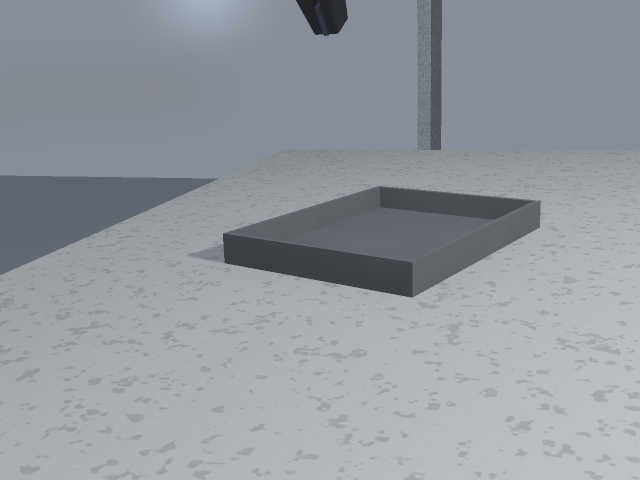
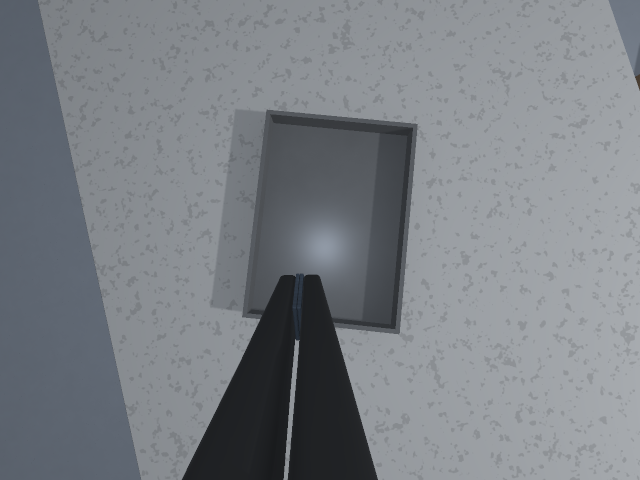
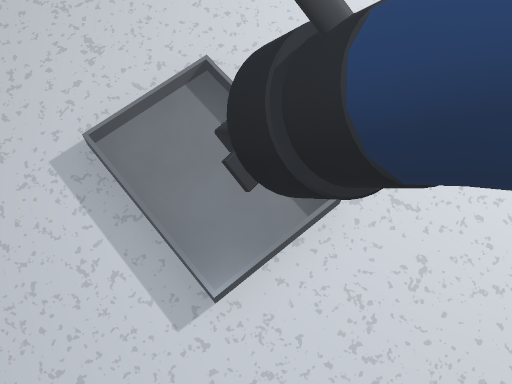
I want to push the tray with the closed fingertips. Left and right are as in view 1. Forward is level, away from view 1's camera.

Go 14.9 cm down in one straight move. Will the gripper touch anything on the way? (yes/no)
yes
